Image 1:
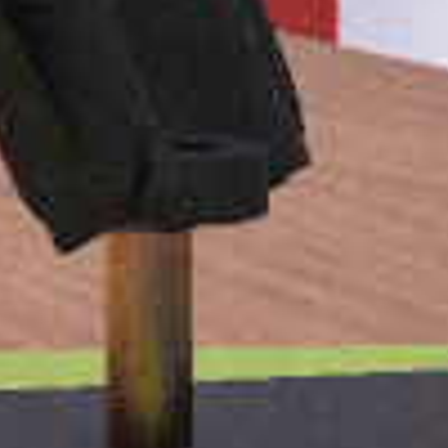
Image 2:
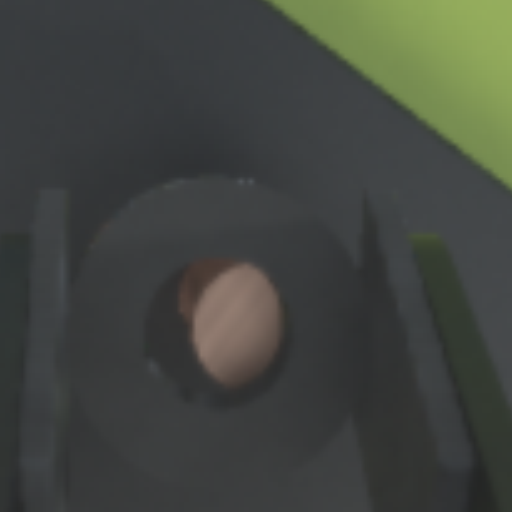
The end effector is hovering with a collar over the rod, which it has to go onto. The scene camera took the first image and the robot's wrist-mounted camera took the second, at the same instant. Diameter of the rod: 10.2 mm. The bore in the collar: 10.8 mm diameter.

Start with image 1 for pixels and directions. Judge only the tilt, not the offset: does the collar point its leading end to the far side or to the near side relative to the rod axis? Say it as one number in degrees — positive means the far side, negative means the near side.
0

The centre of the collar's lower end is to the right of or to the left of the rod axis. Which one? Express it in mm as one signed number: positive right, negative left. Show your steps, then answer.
Leading end at [174, 212], rod at [149, 226]
Gap along the axis ≈ 1.3 mm
Pushed straight on, it lands at [174, 222]
Its miss has a component of 24.8 px right
Scale that way ≈ 8.53 px/mm
Offset = 24.8 / 8.53 = 2.9 mm
So: 2.9

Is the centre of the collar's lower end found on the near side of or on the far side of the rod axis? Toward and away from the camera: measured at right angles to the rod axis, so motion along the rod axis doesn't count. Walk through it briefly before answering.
Leading end at [174, 212], rod at [149, 226]
Gap along the axis ≈ 1.3 mm
Pushed straight on, it lands at [174, 222]
Its miss has a component of 3.5 px to the far side
Scale that way ≈ 1.42 px/mm
Offset = 3.5 / 1.42 = 2.5 mm
So: Far side
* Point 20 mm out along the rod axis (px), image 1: [150, 56]
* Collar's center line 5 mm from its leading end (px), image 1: [174, 170]
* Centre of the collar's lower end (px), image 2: [211, 321]
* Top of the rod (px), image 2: [259, 329]
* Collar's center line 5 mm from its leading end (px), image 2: [215, 329]
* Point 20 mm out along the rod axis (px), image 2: [286, 363]
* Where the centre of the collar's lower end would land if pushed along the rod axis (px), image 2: [210, 320]
